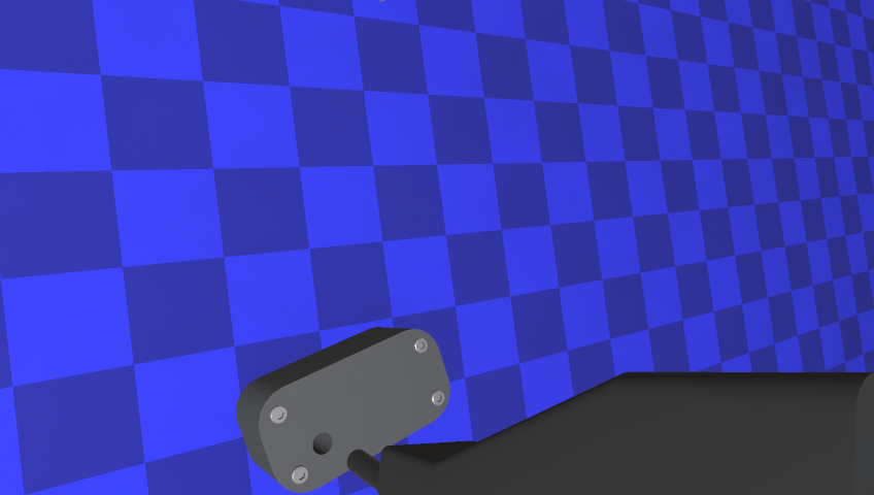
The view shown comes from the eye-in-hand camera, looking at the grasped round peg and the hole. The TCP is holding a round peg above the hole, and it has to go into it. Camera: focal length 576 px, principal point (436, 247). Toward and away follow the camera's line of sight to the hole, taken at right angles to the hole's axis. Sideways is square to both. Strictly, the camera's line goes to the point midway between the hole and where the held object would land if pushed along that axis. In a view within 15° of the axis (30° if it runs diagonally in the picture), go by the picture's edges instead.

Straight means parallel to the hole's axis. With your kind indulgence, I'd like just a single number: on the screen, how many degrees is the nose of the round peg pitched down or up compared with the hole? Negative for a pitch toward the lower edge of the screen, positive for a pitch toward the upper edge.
+3.2°
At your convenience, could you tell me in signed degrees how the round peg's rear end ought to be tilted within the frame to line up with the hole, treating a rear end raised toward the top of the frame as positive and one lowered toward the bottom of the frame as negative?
+3.2°
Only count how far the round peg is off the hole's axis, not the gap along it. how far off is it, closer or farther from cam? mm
farther, 1 mm
